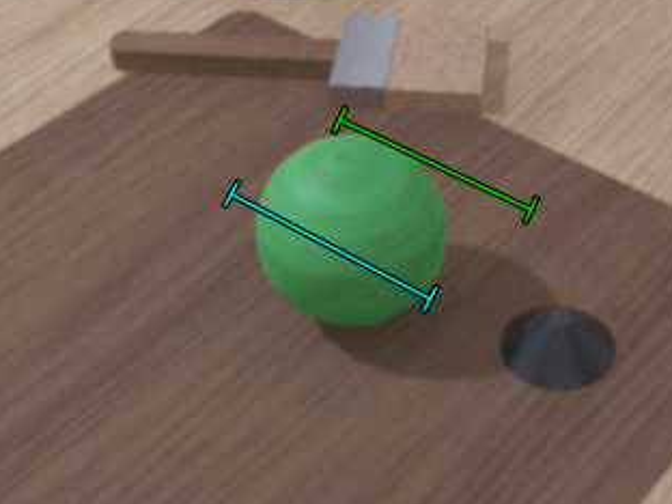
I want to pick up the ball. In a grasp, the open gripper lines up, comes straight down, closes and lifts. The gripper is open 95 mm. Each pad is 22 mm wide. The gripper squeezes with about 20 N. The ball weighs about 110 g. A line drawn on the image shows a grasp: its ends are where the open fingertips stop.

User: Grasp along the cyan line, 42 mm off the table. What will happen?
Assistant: It's held firmly, and lifts cleanly.
